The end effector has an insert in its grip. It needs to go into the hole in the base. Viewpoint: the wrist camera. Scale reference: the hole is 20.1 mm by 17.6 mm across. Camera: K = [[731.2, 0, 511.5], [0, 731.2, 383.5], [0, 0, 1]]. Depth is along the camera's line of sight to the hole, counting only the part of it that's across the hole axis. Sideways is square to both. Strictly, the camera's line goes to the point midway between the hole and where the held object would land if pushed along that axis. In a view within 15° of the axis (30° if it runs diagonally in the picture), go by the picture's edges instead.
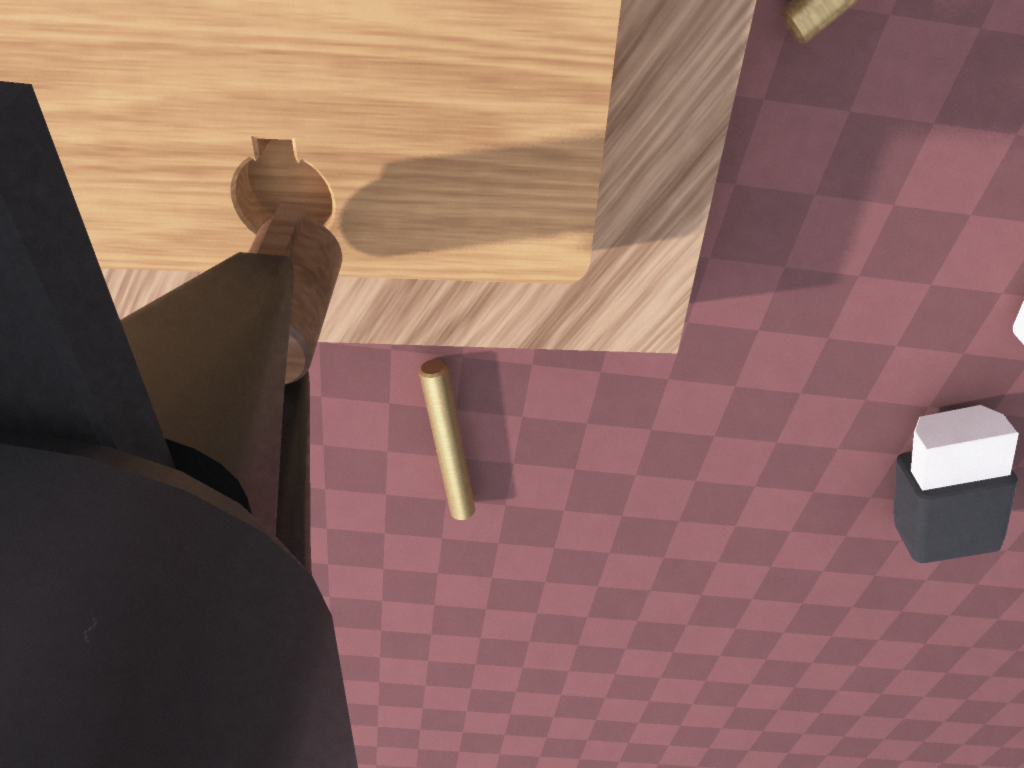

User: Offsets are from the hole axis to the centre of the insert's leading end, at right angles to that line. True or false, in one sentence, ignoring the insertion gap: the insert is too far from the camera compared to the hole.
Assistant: True, it is too far from the camera.

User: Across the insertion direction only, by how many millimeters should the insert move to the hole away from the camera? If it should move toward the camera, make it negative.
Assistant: -3.4 mm

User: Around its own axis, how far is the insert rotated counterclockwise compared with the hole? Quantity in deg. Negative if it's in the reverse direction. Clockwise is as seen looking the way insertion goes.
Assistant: -3.1

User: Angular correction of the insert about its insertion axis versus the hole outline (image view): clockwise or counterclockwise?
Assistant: counterclockwise

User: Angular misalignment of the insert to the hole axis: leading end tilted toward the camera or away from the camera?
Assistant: toward

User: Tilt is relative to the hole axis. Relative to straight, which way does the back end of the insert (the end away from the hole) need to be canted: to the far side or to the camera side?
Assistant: Camera side

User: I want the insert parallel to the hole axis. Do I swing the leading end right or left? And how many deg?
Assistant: right, 2.6°
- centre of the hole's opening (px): [283, 201]
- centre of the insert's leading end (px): [300, 249]
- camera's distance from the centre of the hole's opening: 14.5 cm
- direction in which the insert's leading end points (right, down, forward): [0.02, -0.71, 0.71]
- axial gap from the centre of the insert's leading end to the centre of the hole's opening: 6.6 mm
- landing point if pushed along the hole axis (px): [308, 232]
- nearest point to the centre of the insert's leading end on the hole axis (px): [274, 217]
